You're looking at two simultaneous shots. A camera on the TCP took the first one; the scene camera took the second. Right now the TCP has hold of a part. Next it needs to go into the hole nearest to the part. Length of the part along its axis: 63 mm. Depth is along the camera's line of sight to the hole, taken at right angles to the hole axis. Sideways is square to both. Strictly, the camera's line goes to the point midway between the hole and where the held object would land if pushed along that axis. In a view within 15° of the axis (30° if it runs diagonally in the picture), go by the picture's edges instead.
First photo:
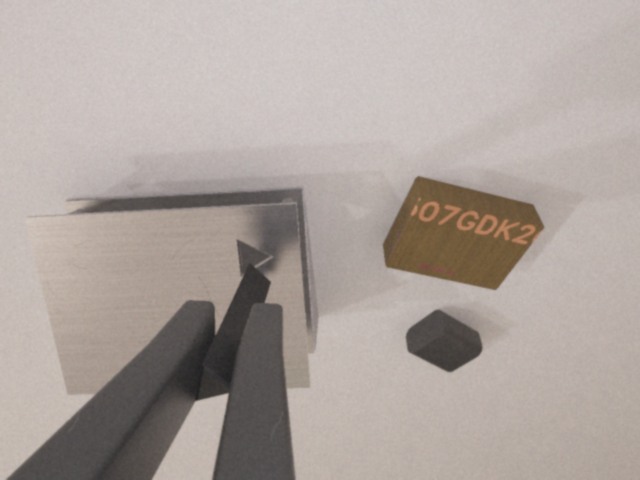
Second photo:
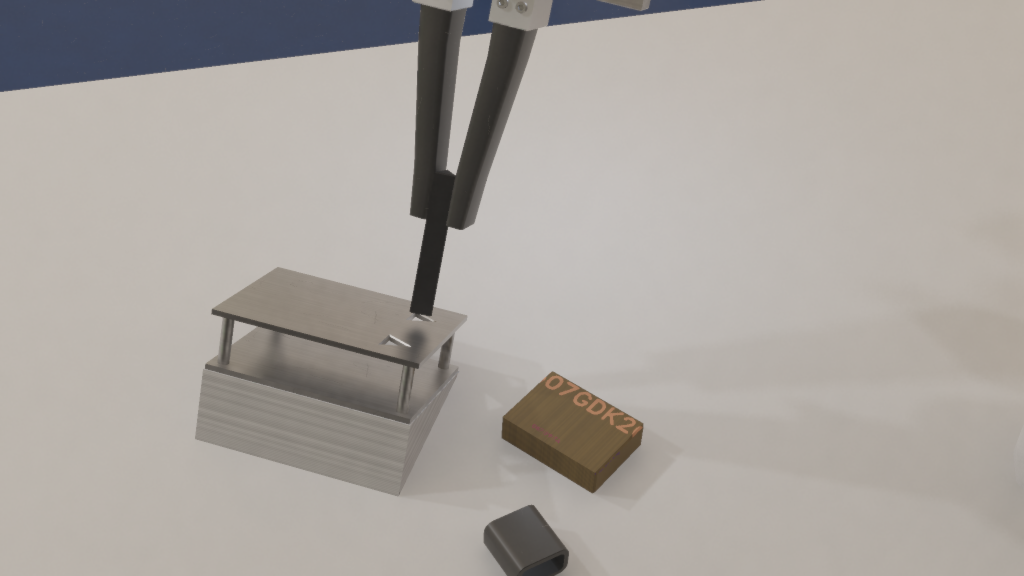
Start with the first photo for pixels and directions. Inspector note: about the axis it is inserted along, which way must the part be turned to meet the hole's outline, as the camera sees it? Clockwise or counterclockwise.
counterclockwise
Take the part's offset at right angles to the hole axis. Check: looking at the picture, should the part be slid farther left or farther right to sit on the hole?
Farther left
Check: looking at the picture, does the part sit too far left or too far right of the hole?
Too far right
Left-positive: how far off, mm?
-4.2 mm
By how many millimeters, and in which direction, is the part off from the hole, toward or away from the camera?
3.8 mm away from the camera
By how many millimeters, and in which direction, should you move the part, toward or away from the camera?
3.8 mm toward the camera
